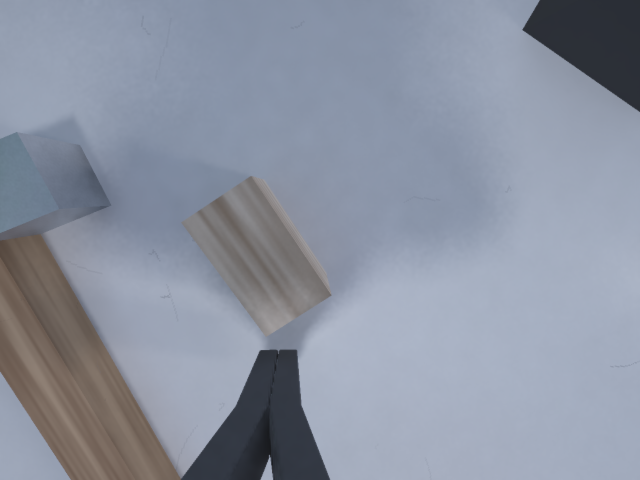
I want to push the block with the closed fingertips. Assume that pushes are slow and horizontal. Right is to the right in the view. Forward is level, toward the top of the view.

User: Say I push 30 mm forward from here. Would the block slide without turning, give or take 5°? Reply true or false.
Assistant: true
